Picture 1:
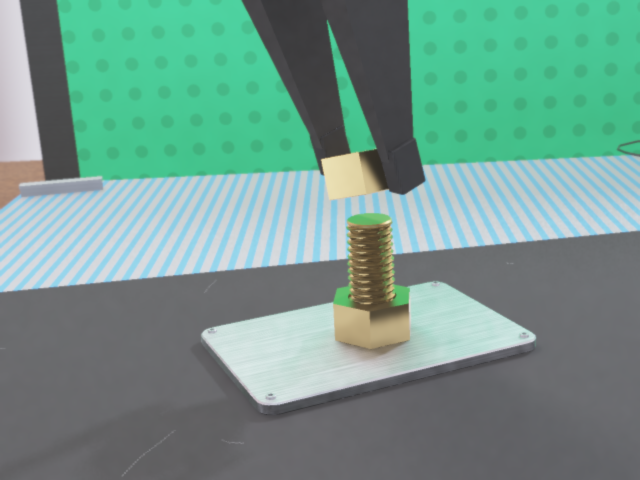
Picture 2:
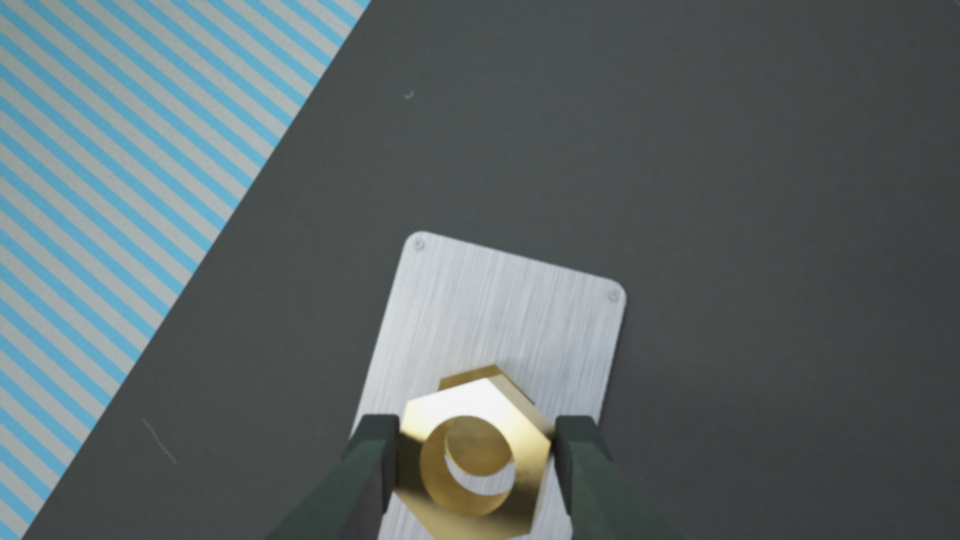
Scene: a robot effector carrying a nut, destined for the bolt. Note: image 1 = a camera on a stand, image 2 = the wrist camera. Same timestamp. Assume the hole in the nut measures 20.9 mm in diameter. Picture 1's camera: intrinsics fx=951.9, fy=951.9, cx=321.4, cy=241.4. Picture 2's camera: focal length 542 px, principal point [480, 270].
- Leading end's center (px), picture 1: [369, 191]
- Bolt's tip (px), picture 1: [369, 218]
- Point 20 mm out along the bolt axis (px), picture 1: [367, 172]
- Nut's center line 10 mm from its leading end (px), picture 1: [364, 168]
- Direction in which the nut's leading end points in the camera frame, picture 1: [0.19, 0.98, 0.09]
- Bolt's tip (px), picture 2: [481, 439]
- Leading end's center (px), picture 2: [485, 449]
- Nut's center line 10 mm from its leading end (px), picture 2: [475, 458]
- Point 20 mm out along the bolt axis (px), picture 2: [481, 457]
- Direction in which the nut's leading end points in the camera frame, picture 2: [0.25, 0.13, 0.96]
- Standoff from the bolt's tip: 11.8 mm
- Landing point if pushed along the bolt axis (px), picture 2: [484, 440]
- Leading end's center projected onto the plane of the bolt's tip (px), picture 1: [370, 219]
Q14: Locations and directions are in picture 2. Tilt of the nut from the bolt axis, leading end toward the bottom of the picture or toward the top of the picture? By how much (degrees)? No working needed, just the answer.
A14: 1° down
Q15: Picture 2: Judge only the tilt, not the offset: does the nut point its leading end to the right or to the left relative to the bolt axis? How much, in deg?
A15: 14° right
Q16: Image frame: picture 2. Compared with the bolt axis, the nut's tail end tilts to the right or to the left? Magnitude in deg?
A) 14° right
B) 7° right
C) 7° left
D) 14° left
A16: D
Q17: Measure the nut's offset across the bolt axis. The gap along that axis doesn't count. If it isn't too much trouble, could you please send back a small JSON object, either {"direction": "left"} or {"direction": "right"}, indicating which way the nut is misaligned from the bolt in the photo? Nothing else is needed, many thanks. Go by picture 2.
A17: {"direction": "right"}
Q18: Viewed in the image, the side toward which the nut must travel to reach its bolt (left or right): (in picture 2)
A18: Left
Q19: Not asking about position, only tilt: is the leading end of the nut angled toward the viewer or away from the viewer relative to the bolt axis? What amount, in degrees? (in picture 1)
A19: 12° toward
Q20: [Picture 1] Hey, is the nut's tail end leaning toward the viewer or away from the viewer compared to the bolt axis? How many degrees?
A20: 12° away
